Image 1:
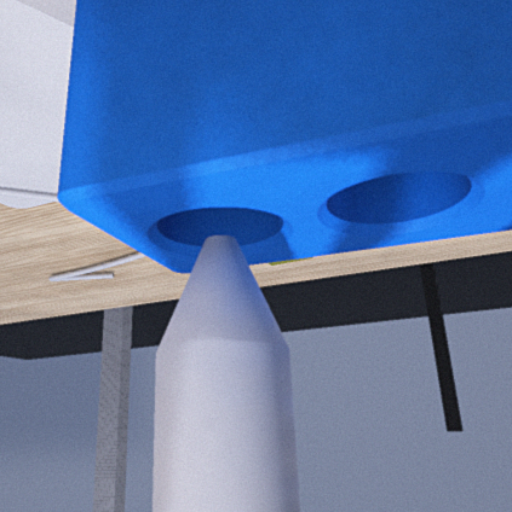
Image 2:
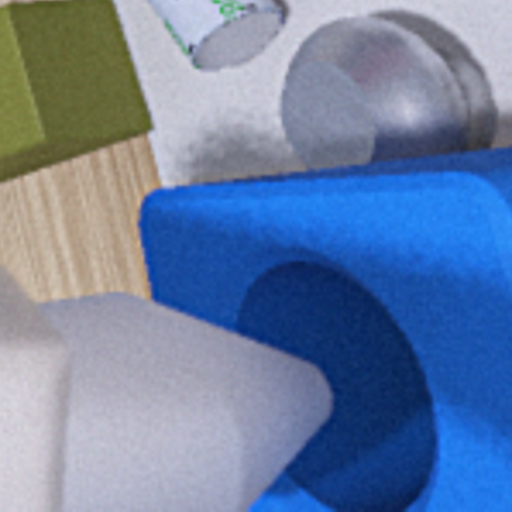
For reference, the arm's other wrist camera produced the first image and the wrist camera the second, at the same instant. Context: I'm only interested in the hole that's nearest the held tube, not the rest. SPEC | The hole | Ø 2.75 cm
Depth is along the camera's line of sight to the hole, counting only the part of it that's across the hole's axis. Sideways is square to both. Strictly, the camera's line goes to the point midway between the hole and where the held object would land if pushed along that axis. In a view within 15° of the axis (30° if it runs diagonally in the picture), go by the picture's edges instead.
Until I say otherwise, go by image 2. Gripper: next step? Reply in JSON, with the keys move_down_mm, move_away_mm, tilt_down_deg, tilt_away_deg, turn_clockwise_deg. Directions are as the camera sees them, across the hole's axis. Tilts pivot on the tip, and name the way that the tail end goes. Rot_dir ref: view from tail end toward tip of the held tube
{"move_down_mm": 0.0, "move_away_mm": 0.0, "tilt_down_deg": 0, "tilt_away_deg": 0, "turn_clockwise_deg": 0}
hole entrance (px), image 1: [220, 235]
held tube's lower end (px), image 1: [220, 240]
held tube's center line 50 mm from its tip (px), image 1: [226, 498]
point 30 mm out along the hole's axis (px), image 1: [223, 378]
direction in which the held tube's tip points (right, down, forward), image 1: [-0.03, -0.93, 0.36]
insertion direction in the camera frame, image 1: [-0.03, -0.93, 0.37]
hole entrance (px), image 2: [315, 389]
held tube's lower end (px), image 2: [307, 391]
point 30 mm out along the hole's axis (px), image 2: [108, 428]
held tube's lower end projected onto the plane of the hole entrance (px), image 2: [315, 389]
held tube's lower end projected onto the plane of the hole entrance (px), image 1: [220, 235]
